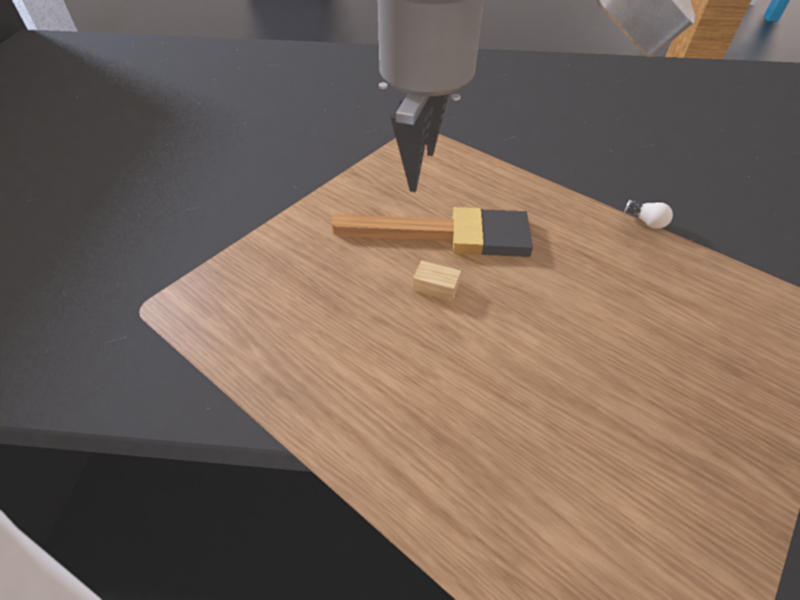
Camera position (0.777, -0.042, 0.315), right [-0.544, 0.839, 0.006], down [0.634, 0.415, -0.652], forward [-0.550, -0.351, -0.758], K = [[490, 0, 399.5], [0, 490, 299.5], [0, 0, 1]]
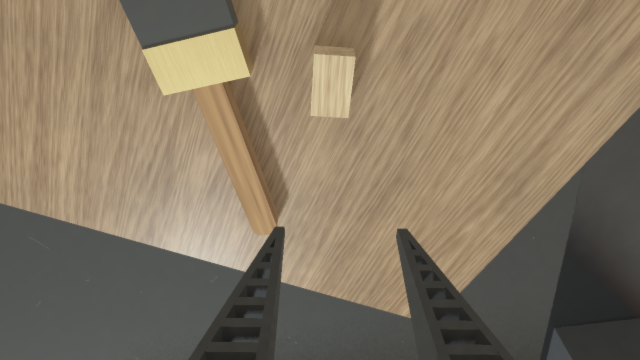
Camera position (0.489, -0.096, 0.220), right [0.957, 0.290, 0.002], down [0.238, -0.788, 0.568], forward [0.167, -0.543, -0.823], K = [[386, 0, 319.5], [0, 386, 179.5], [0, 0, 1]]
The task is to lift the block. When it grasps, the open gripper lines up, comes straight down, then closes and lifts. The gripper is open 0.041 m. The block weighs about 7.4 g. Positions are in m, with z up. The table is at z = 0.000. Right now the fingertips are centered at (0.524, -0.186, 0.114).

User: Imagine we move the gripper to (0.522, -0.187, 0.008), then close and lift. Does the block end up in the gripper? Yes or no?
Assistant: Yes
